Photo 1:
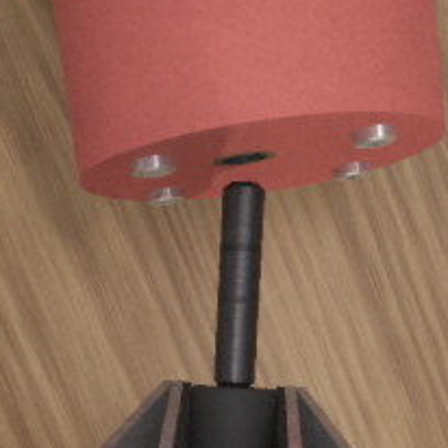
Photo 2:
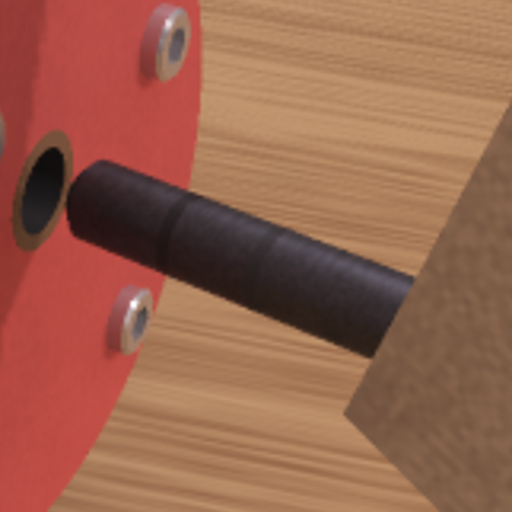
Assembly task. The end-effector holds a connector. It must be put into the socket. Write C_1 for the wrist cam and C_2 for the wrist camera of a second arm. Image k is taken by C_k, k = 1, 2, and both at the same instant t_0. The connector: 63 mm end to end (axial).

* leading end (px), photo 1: (244, 183)
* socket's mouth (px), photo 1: (243, 158)
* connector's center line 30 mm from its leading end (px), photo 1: (233, 387)
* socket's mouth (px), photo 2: (43, 191)
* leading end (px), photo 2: (83, 195)
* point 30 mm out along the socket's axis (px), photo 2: (414, 302)
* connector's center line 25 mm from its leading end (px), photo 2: (371, 309)
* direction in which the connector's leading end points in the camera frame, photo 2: [-0.80, -0.36, 0.48]
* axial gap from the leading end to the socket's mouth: 3.6 mm
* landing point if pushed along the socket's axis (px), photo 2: (41, 183)
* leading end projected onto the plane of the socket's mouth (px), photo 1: (241, 158)
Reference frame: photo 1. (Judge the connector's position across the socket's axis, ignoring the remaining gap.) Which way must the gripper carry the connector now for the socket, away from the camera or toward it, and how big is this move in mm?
Away from the camera, 0.8 mm.
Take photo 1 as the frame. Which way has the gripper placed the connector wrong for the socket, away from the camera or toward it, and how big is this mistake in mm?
Toward the camera, 0.8 mm.
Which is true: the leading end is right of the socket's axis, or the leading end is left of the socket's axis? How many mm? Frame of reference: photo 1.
left, 0.4 mm
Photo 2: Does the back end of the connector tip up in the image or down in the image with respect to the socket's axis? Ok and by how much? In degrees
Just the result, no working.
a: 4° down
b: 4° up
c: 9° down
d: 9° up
a
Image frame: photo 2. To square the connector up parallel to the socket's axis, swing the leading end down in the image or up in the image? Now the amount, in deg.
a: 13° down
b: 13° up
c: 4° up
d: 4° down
d
